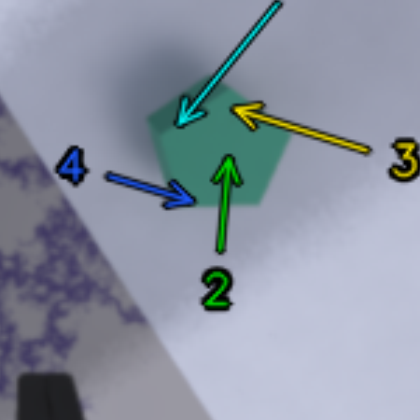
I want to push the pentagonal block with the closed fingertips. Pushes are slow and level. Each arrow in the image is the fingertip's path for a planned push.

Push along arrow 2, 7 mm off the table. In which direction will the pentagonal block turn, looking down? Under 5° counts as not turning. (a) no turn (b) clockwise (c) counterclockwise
c
